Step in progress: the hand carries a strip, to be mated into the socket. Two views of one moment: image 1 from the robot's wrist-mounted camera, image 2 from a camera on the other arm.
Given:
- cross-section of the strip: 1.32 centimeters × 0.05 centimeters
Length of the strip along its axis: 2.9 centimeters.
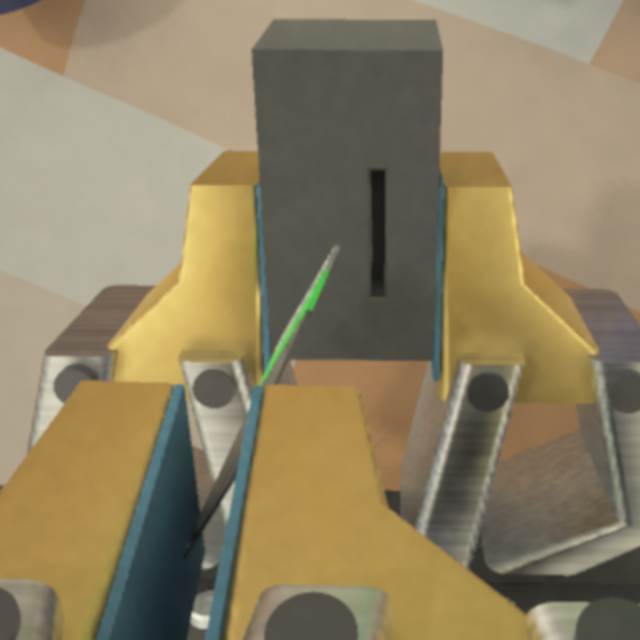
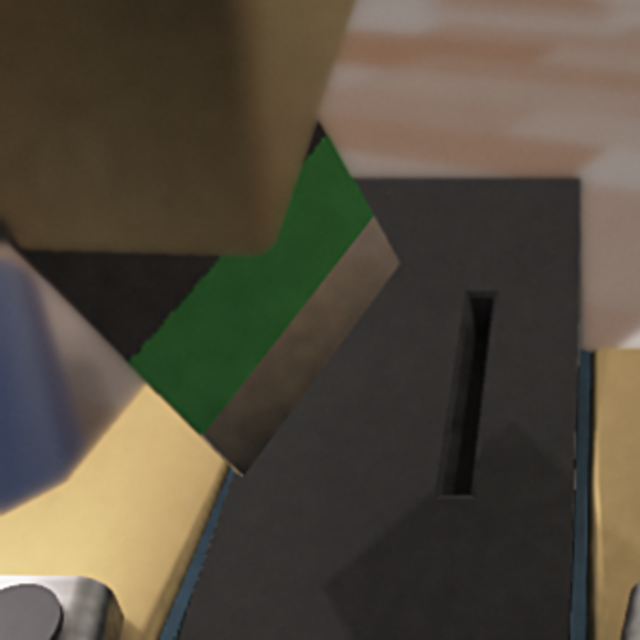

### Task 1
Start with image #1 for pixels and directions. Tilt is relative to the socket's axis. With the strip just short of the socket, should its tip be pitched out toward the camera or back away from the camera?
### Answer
Back away from the camera

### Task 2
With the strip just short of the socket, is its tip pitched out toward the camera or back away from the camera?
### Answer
Out toward the camera

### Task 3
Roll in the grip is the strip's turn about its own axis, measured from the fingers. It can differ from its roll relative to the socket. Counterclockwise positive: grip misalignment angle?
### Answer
-25°

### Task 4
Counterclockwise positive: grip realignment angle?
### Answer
+25°

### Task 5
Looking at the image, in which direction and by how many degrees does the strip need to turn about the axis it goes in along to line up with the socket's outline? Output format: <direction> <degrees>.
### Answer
counterclockwise 27

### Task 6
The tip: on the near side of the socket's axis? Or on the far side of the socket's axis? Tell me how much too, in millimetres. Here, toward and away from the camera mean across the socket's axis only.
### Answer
4 mm to the far side

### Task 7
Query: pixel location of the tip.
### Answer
[310, 293]

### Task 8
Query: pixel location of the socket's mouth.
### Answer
[377, 236]

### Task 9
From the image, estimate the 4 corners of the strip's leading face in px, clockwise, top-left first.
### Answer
[335, 245], [339, 247], [287, 336], [282, 334]

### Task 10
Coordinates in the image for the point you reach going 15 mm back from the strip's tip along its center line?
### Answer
[262, 397]

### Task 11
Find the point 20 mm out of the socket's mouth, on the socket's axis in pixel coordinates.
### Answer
[373, 338]

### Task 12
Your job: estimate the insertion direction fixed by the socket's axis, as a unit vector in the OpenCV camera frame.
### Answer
[0.02, -0.42, 0.91]

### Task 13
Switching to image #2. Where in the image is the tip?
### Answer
[324, 360]

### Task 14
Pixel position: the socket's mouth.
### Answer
[470, 383]

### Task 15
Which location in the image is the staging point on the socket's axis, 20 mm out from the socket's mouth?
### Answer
[431, 92]

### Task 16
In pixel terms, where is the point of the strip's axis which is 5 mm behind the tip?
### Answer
[282, 303]

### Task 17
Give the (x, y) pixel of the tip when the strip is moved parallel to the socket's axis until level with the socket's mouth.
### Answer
[343, 432]

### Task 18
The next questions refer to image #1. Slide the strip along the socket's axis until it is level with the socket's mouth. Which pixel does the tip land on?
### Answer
[315, 266]
